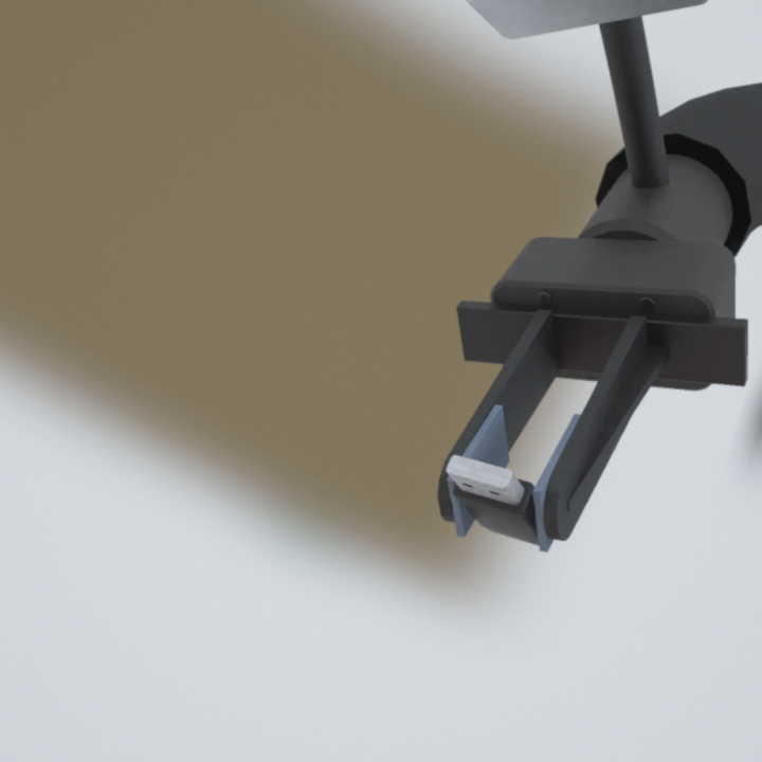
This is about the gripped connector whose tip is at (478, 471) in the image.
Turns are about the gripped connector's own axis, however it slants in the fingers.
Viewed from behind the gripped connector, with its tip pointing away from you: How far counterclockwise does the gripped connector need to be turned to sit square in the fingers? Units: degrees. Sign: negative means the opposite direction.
-7
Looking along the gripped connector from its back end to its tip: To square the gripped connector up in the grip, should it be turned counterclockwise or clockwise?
Clockwise
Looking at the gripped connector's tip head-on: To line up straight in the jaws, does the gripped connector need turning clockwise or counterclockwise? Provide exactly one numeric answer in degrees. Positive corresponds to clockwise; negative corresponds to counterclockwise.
-7
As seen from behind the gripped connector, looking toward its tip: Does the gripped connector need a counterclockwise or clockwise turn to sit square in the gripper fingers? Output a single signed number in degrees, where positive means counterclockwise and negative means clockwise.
-7
